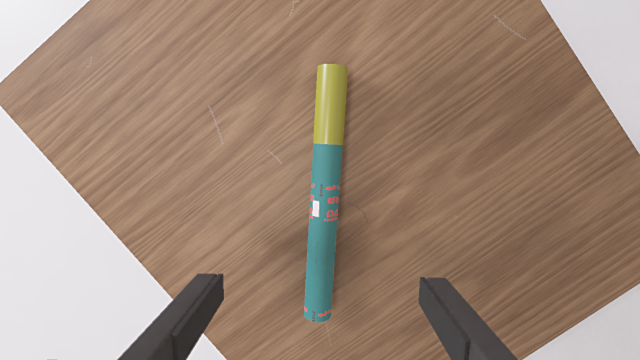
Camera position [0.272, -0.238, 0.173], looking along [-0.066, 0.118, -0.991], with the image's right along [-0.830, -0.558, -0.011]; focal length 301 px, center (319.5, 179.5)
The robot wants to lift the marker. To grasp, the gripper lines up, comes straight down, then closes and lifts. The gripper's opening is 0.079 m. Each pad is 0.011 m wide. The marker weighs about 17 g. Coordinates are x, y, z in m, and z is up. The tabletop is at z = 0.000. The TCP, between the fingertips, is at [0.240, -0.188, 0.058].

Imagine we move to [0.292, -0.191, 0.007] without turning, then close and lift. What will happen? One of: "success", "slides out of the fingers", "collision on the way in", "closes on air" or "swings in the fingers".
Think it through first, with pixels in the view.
Open fingertips: [178, 187] and [318, 189]
Their height above the table: 0.007 m
Way in: a finger hits the marker at [325, 183].
Answer: collision on the way in

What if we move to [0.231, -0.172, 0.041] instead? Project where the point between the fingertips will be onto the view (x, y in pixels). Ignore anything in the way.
[318, 306]

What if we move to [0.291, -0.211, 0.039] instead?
[255, 164]
